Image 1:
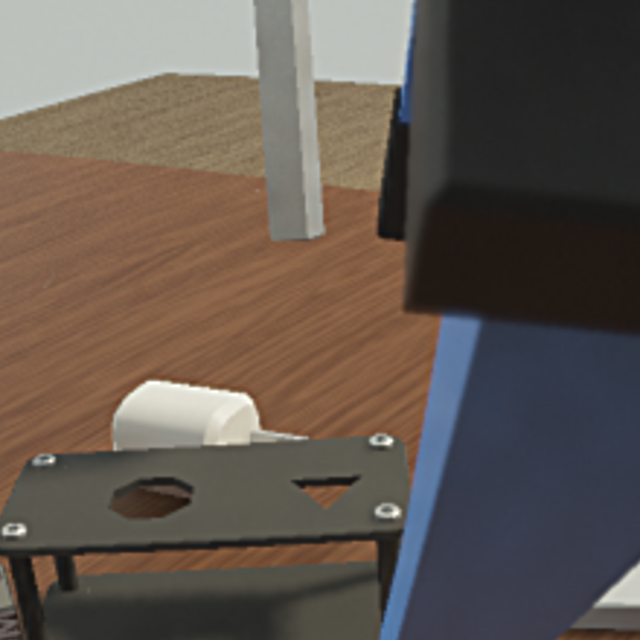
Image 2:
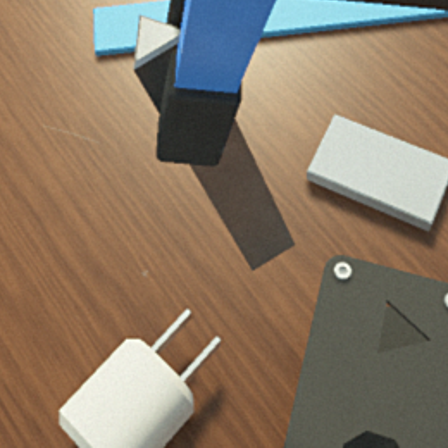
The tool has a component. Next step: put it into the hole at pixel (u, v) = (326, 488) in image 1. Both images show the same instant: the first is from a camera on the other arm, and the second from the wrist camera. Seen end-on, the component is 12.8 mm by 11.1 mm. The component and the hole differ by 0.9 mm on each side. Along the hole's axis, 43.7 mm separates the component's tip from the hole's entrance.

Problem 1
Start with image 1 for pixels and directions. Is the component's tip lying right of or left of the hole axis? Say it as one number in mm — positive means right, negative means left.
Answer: -1.3
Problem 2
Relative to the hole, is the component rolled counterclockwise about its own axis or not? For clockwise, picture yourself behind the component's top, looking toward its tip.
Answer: yes
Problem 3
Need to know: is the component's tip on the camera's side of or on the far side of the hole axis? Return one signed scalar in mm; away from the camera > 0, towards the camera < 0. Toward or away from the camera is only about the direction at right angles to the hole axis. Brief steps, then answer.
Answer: Image 1: tip at [301, 240], hole at [326, 488]
Image 2: tip at [267, 248], hole at [398, 330]
Let g be the gap along the axis, d the offset away from image 1's camera, and s the offset to the right in image 1
s ≈ -1.3 mm
In image 1 it looks 56.5 mm out along the axis: 0.87 g + 0.49 d = 56.5
In image 2 it looks -36.3 mm across the axis (right is positive): -0.97 d - 0.24 s = -36.3
Solving: g = 43.7 mm, d = 37.7 mm
So: 37.7
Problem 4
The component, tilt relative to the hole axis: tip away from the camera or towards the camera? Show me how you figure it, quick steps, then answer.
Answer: If it were straight, the component would be seen about 73° from end-on
It's seen about 86° from end-on
Its top leans 86 - 73 = 13° away from the camera, so its tip points towards the camera
So: towards
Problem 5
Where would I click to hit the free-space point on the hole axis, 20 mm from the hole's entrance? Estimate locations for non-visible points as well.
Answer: [319, 403]
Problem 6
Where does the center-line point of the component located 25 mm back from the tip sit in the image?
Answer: [293, 131]
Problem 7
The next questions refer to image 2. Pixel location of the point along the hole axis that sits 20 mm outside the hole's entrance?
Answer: [407, 308]
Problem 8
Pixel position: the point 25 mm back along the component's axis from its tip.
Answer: [243, 203]
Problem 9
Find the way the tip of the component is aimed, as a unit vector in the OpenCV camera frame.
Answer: [0.33, 0.60, 0.73]
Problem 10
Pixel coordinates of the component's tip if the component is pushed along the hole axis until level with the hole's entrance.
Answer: [267, 302]
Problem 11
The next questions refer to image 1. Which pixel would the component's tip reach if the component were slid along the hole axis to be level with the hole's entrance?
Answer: [314, 412]
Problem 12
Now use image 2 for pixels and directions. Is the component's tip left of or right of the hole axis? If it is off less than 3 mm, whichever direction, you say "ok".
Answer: left
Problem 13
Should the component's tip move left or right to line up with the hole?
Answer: right
